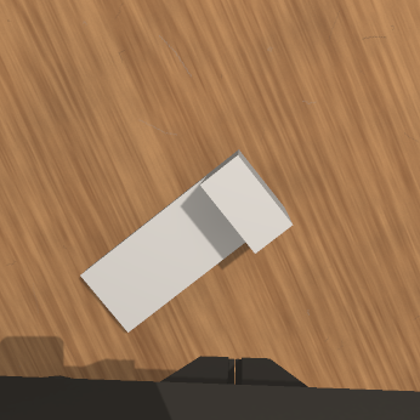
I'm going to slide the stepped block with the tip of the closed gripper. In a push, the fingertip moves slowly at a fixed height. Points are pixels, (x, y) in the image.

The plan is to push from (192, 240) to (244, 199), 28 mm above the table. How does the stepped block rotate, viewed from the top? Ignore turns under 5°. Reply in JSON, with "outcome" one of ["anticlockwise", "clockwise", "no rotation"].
{"outcome": "no rotation"}
